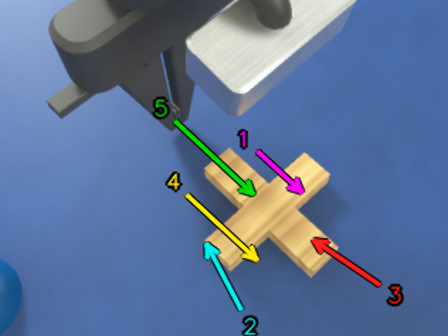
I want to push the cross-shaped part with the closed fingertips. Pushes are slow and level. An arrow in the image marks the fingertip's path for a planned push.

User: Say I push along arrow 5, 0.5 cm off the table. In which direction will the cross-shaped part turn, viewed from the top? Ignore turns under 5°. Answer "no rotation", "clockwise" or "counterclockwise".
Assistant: no rotation
